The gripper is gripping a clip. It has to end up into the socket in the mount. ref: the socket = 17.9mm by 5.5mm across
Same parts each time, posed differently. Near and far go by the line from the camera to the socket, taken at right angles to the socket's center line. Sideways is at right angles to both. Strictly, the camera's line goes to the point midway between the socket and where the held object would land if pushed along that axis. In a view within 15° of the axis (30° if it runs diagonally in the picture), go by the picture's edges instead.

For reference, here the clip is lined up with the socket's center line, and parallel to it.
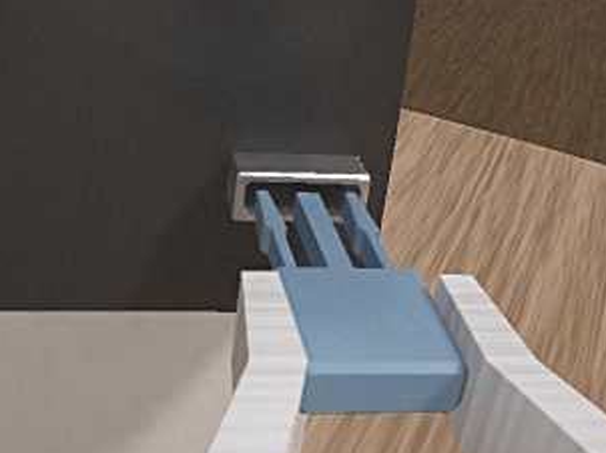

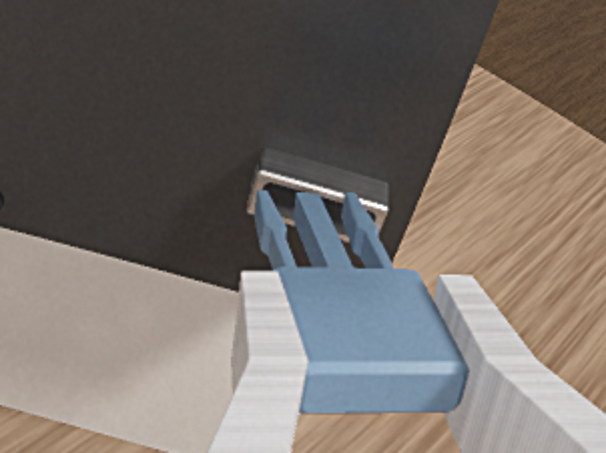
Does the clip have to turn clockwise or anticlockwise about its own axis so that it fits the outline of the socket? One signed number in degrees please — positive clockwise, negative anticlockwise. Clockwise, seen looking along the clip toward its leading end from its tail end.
9
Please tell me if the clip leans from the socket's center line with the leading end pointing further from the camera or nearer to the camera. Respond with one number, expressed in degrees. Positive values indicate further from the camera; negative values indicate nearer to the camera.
7
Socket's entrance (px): (316,211)
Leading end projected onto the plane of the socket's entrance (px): (305,195)

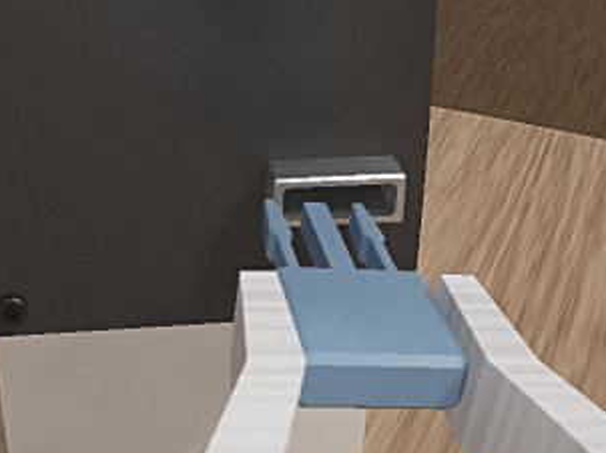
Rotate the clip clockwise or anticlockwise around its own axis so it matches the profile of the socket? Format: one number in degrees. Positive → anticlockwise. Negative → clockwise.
5
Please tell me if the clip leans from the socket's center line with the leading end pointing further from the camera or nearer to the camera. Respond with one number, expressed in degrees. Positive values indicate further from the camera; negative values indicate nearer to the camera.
2
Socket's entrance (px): (340,202)
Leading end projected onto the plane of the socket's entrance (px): (309,208)

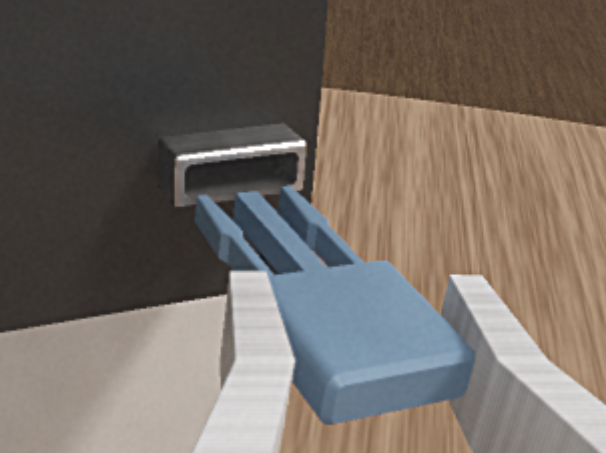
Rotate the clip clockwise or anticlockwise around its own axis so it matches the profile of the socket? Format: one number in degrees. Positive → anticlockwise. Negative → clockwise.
2
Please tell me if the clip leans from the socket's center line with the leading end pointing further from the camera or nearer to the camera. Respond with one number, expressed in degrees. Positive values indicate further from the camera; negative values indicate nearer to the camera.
-2
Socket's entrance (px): (242,175)
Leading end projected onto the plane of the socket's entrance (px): (242,202)

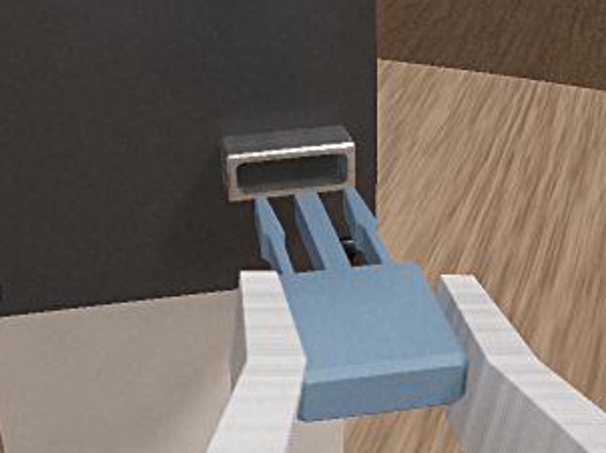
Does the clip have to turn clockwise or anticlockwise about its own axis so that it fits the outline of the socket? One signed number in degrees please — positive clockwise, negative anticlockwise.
0
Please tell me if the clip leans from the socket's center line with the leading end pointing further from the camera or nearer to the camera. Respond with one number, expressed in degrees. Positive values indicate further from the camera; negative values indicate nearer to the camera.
0
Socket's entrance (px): (292,173)
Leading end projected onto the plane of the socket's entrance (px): (291,174)

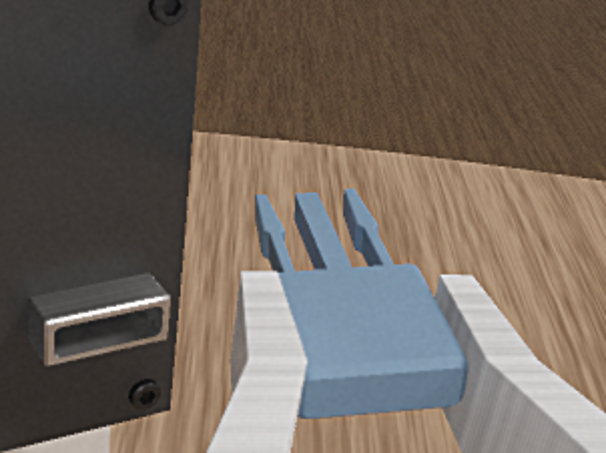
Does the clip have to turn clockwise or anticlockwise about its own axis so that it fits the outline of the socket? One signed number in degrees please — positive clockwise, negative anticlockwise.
5
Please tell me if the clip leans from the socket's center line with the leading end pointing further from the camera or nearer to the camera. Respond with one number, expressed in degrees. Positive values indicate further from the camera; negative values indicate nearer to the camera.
14
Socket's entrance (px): (109,331)
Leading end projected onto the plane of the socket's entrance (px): (288,190)

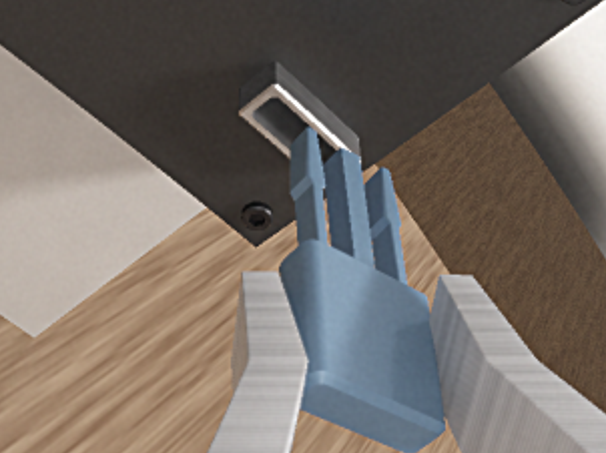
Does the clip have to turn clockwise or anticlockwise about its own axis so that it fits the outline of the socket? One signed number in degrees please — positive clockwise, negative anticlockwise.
12
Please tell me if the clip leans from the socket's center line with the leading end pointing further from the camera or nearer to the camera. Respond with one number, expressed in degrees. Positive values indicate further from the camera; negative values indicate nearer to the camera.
-6
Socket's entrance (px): (301,139)
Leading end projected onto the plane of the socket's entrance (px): (336,110)

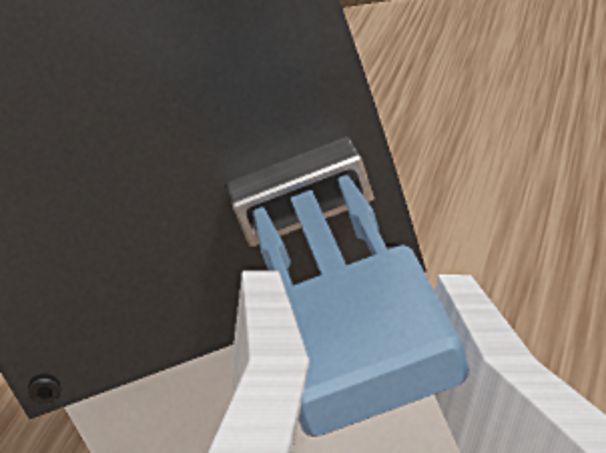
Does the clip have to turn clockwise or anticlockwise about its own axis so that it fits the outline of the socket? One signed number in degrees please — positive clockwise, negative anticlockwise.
0
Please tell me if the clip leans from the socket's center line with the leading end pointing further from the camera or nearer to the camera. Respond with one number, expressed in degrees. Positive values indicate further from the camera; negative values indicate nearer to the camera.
0
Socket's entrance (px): (304,203)
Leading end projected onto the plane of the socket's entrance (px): (303,201)
